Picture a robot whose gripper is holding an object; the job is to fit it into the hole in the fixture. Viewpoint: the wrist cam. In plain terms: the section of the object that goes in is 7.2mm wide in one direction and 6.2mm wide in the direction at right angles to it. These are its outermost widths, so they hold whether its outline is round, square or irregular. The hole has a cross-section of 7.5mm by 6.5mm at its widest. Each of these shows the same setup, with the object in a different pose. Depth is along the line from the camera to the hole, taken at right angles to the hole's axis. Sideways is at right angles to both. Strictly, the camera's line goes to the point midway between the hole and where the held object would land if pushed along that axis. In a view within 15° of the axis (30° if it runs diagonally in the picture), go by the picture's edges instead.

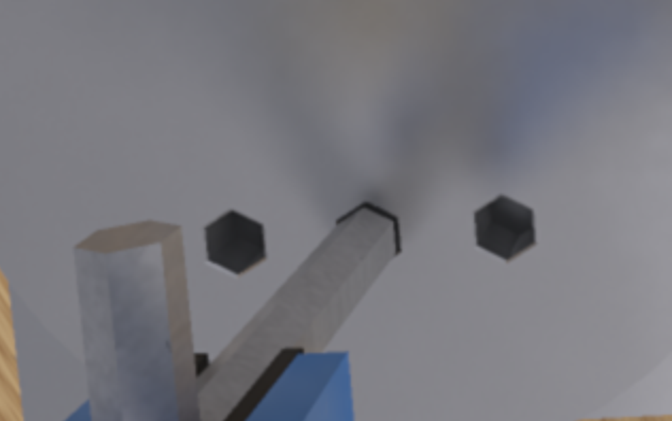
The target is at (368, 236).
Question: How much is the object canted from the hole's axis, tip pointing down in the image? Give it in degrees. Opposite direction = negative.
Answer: 0

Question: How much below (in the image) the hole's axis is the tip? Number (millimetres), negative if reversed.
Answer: 0

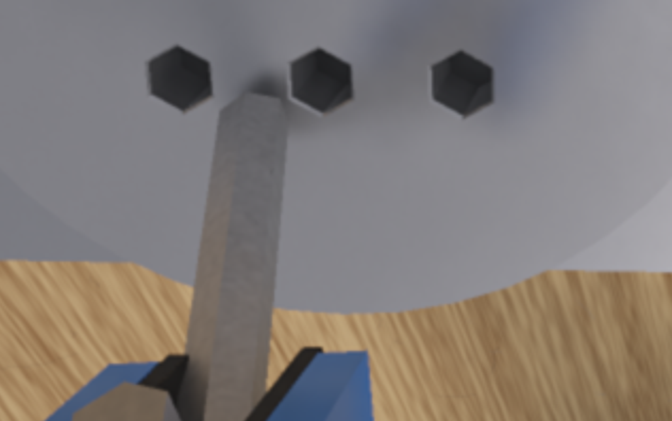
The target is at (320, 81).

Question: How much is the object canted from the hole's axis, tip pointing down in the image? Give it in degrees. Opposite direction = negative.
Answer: -18

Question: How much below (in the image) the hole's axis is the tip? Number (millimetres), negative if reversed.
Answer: 3

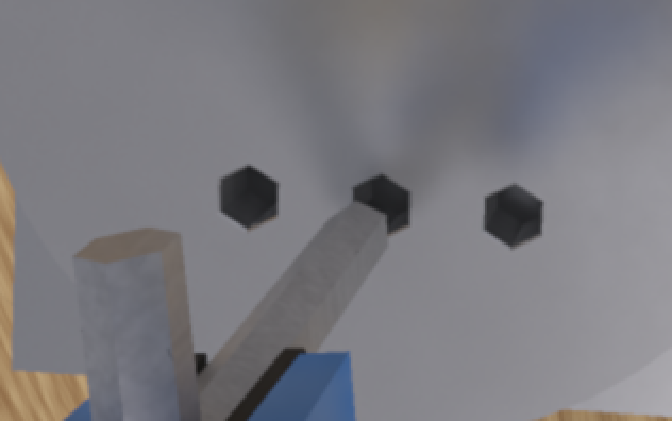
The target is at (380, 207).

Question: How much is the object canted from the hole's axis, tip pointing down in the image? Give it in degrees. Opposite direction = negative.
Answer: -1

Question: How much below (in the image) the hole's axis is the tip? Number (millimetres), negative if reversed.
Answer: 1

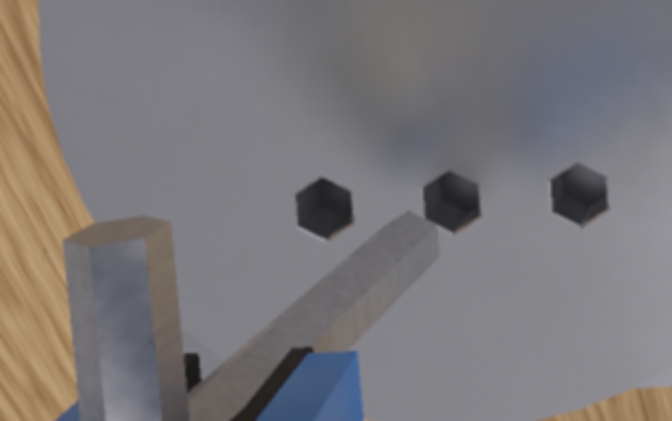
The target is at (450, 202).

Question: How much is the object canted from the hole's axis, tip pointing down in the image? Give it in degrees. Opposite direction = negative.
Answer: -2

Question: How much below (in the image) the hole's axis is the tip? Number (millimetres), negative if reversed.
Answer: 1

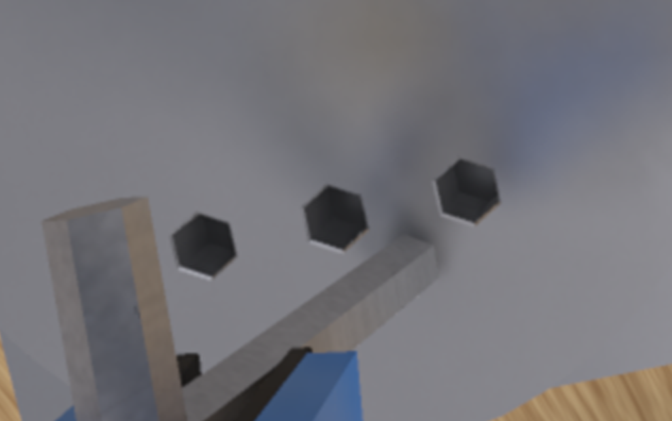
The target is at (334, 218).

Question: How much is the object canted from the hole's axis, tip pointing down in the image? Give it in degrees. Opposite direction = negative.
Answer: 4

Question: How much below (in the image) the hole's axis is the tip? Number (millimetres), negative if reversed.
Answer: 5

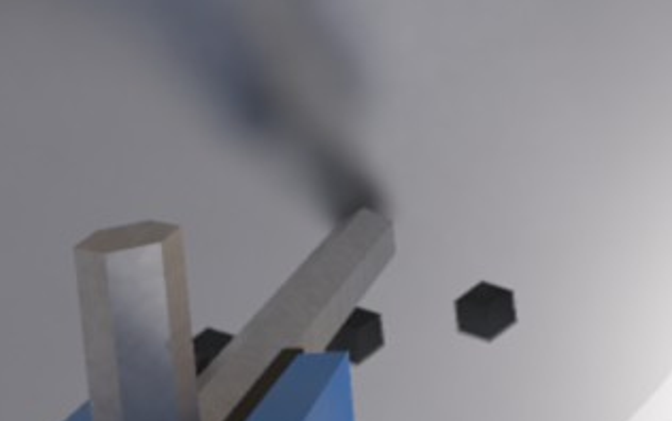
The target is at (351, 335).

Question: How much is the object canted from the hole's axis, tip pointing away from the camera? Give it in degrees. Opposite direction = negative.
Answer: 4

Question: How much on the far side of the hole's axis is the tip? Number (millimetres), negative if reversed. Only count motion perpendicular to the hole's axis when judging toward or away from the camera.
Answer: -13

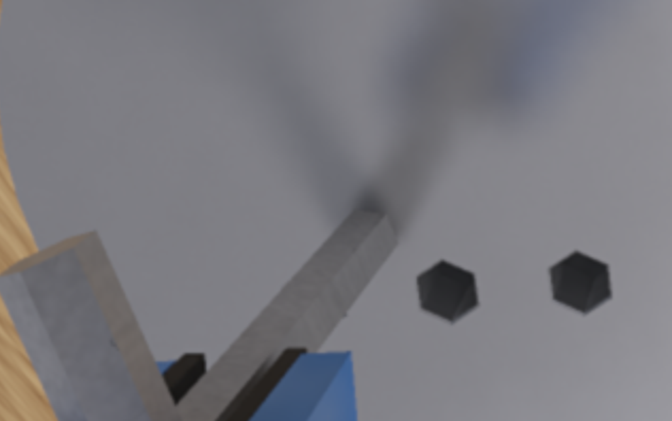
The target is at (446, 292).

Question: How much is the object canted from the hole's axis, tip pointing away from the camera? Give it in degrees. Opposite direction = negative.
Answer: 6

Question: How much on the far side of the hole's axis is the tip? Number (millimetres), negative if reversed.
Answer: -1

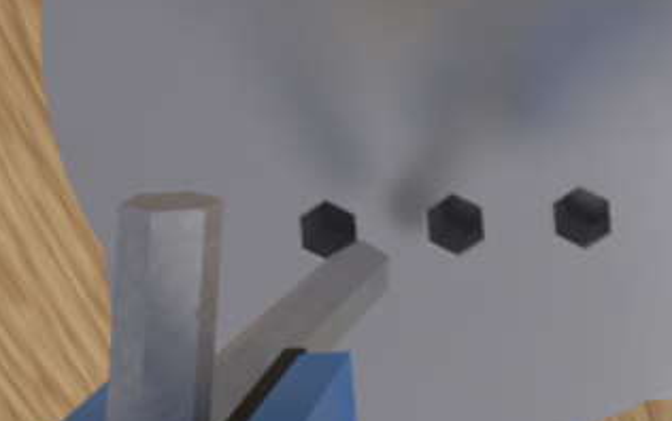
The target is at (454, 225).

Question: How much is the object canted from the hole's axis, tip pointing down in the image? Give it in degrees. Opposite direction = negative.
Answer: 6

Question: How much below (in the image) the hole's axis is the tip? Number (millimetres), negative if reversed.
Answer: 2
